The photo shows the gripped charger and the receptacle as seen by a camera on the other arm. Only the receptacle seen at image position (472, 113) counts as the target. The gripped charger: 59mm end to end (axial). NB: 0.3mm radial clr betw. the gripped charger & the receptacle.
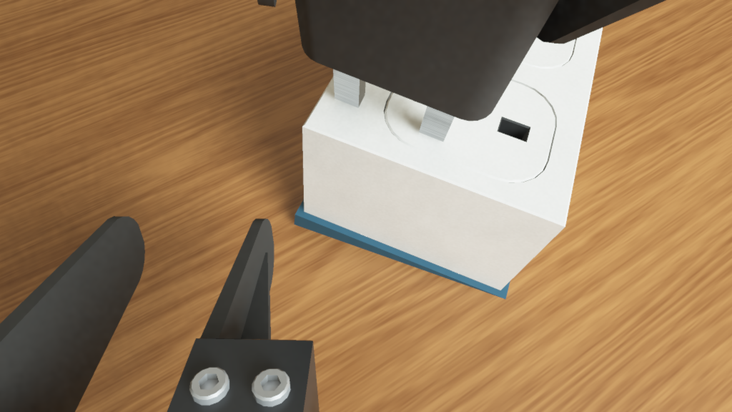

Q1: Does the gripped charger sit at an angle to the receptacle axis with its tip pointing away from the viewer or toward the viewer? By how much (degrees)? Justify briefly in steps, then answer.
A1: Tip at (391, 114)
30 mm back along its center line: (405, 33)
If it were straight, that would be at (415, 7)
The difference has a component of 24.3 px toward the viewer
At about 3.59 px/mm, that's 24.3 / 3.59 = 6.8 mm
Its back end leans asin(6.8 / 30) = 13° that way, so its tip points away from the viewer
=> 13° away

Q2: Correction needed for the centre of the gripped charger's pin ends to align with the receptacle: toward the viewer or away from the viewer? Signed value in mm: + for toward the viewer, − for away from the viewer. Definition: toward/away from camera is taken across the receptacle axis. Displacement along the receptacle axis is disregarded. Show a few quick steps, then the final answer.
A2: Tip at (391, 114), receptacle at (472, 113)
Gap along the axis ≈ 0.9 mm
Pushed straight in, it lands at (390, 116)
Its miss has a component of 27.4 px toward the viewer
Scale that way ≈ 3.03 px/mm
Offset = 27.4 / 3.03 = 9.0 mm
=> -9.0

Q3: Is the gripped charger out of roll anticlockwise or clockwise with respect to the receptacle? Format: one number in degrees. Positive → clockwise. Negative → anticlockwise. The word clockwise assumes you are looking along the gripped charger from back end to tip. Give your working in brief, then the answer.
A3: Across its tip, its midline runs from (338, 93) to (445, 136)
Matched to the receptacle, that would run from (337, 93) to (446, 135)
So it's rolled about 1° clockwise
=> 1

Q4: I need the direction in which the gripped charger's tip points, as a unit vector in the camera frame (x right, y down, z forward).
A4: [-0.04, 0.30, 0.95]

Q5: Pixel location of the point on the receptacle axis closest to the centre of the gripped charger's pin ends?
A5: (473, 111)
